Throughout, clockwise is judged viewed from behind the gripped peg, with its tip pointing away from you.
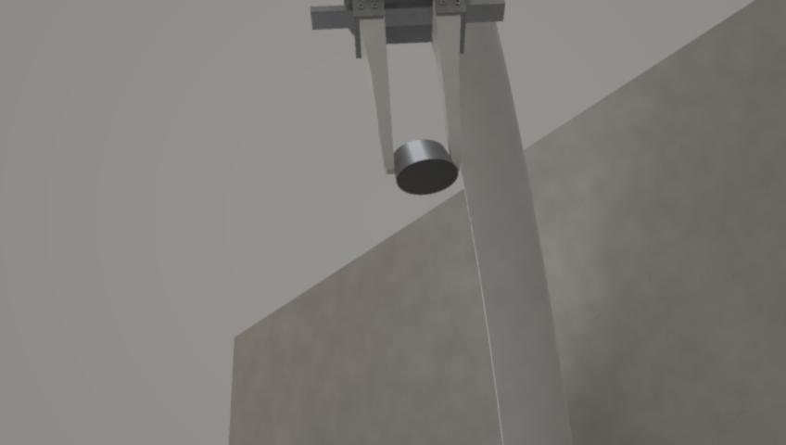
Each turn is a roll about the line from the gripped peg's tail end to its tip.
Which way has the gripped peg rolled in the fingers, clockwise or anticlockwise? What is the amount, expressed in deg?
clockwise, 8 deg
